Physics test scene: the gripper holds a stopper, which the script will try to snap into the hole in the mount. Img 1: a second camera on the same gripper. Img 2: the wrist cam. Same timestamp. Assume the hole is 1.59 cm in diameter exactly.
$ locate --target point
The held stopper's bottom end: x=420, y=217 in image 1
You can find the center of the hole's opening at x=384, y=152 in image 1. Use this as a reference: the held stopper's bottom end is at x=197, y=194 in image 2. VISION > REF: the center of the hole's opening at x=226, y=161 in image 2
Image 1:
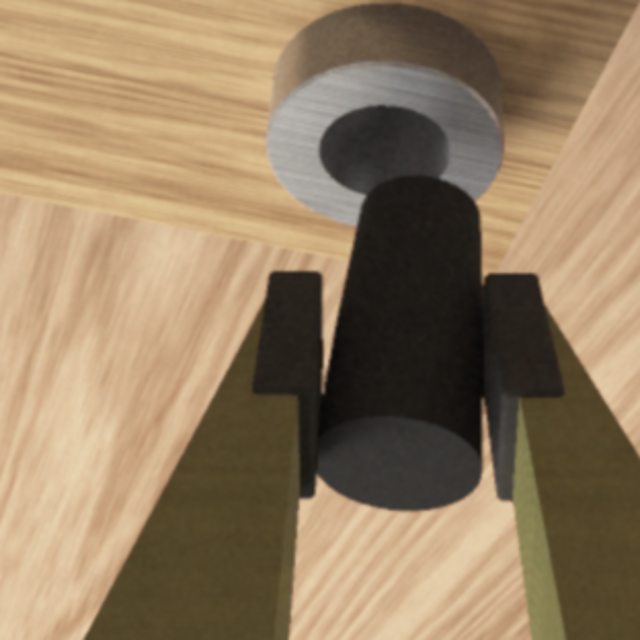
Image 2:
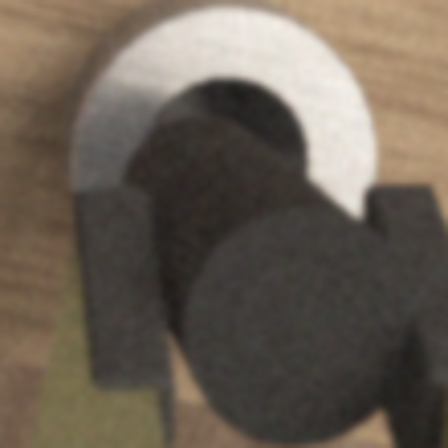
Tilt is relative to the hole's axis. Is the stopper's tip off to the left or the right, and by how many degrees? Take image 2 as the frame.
The left, 4°
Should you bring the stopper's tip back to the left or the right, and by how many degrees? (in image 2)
The right, 4°
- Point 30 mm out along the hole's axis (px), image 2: x=292, y=258
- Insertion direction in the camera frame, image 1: [0.04, -0.71, 0.70]
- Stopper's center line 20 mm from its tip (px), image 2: x=255, y=268
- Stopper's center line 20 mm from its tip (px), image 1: x=406, y=360
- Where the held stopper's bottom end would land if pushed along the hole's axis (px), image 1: x=420, y=152
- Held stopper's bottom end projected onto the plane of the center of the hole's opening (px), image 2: x=180, y=164
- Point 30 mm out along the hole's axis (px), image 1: x=378, y=359
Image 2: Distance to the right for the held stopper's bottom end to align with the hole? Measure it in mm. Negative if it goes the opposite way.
4.3
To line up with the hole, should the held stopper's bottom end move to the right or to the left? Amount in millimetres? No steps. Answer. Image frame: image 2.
Right, 4.3 mm
